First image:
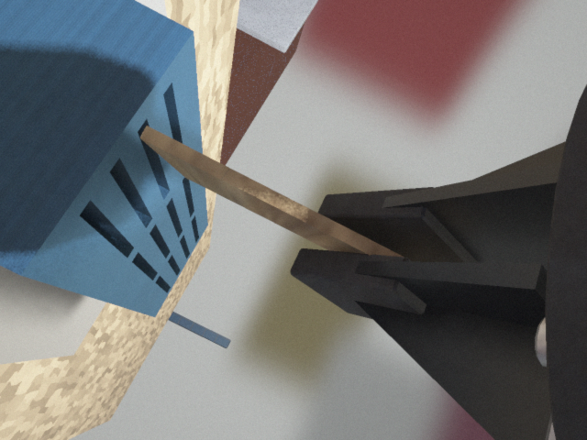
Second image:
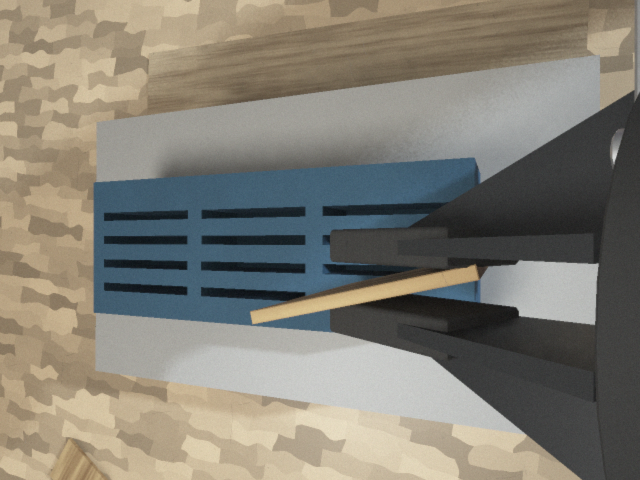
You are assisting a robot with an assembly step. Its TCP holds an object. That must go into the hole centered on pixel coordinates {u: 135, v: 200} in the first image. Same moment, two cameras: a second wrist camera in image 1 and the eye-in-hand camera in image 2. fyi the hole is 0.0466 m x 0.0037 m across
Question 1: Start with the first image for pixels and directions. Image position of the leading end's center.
(169, 157)
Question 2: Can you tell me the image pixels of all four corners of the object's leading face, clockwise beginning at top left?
(146, 125), (189, 169), (184, 177), (139, 137)
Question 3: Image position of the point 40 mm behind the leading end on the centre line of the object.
(317, 232)
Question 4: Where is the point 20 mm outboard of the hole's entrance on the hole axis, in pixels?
(204, 235)
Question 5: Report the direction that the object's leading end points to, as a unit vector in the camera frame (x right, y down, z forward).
[-0.89, -0.45, -0.04]
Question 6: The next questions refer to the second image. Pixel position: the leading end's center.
(417, 273)
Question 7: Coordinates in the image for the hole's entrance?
(385, 240)
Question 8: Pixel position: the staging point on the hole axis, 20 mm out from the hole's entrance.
(369, 239)
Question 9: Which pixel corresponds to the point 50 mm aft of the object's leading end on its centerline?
(376, 288)
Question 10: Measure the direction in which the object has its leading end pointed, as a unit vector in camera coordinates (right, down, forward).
[0.38, 0.00, 0.92]
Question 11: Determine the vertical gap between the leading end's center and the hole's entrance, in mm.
5 mm
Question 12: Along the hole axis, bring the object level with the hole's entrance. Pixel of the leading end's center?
(420, 272)
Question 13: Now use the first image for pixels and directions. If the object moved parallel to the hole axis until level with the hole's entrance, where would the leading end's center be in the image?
(150, 147)
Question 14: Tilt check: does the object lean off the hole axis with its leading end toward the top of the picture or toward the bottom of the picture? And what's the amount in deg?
0 degrees
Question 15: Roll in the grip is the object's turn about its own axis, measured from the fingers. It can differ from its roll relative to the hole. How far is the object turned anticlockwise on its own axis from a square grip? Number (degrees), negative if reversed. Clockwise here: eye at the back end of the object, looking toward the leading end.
14
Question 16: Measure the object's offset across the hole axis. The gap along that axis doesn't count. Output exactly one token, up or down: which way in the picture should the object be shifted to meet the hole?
down
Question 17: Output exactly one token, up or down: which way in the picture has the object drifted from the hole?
up
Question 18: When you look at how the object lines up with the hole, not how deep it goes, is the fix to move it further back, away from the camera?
Yes
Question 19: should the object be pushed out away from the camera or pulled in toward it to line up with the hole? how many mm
pushed out away from the camera, 9 mm
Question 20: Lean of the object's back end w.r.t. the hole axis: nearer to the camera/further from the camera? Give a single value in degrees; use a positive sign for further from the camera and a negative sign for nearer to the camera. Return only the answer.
0
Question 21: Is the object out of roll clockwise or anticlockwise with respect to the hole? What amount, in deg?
Anticlockwise, 14 degrees
